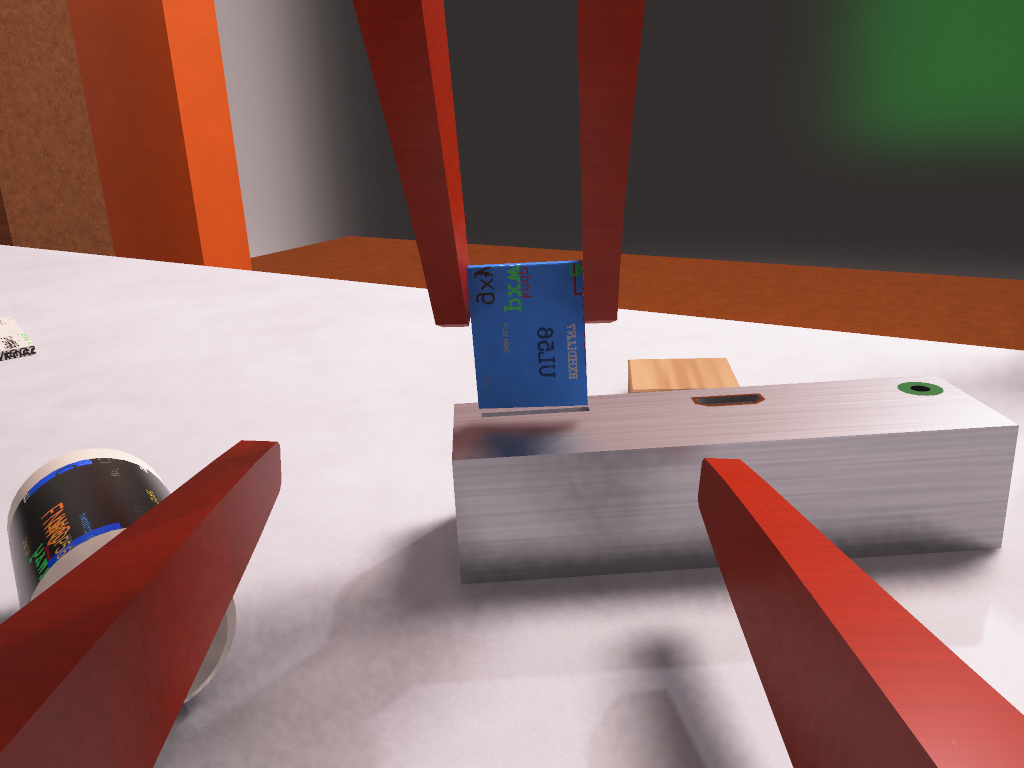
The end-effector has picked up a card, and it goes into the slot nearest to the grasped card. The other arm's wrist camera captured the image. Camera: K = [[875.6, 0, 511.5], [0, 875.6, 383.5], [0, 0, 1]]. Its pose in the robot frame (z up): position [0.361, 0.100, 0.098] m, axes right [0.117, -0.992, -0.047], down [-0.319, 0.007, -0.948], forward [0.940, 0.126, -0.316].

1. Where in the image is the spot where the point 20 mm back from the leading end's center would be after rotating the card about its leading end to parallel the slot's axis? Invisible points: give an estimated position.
(529, 317)
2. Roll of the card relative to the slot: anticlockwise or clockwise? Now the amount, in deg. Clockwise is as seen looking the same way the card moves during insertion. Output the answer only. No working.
Clockwise, 7°
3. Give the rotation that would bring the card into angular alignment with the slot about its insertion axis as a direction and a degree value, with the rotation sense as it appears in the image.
anticlockwise 7 deg
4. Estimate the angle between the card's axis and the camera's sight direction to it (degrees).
67°
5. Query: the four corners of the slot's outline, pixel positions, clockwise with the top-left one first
(481, 413), (588, 406), (589, 410), (481, 417)
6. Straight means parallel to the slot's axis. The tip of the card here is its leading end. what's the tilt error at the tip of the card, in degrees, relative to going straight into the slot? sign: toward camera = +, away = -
-3°
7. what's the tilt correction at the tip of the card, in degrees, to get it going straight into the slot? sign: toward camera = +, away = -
+3°
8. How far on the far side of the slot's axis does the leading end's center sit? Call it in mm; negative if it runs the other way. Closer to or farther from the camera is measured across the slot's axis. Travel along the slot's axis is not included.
-5.8
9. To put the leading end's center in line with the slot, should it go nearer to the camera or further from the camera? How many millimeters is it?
Further, 5.8 mm
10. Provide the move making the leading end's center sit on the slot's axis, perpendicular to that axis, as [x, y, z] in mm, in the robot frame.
[5.8, 0.2, 0.0]
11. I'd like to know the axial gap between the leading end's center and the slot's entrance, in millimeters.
3.7 mm
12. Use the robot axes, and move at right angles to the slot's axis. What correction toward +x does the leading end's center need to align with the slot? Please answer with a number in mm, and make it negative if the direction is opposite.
5.8
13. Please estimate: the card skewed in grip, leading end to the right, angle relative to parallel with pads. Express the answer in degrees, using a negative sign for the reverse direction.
1
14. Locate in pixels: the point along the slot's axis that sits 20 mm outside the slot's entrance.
(531, 327)
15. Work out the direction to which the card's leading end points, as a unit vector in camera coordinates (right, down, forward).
[0.07, 0.93, 0.37]
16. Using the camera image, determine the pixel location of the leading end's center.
(533, 405)
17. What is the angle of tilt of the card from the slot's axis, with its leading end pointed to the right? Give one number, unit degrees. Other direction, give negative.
1
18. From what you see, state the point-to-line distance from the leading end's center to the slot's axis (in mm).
5.8 mm
